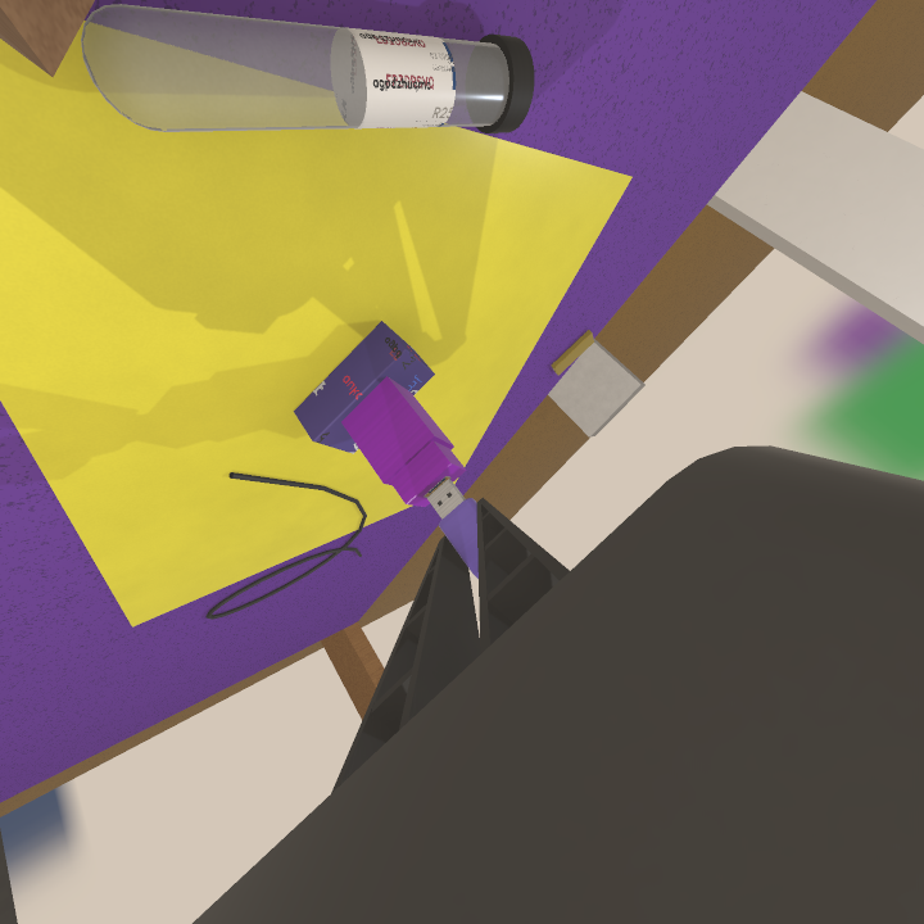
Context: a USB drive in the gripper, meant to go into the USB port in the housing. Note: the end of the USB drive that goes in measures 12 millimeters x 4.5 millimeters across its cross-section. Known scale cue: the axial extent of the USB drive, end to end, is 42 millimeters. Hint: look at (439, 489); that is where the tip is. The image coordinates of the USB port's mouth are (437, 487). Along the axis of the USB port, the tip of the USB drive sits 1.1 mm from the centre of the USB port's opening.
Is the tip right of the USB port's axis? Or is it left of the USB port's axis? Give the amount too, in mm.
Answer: 0.0 mm

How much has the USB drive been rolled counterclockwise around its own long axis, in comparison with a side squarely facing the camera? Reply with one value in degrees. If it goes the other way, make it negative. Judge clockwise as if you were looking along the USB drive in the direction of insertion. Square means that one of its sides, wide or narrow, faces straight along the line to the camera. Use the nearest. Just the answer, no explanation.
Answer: 15

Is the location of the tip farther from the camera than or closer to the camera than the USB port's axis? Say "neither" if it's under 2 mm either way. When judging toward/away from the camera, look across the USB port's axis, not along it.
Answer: neither

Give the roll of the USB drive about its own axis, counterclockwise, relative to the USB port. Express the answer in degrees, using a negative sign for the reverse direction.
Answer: 0

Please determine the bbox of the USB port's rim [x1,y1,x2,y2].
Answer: [424, 476, 450, 497]

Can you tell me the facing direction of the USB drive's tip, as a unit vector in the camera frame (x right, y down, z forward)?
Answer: [-0.58, -0.73, 0.36]

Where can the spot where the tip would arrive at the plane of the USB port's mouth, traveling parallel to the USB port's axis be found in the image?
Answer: (437, 487)
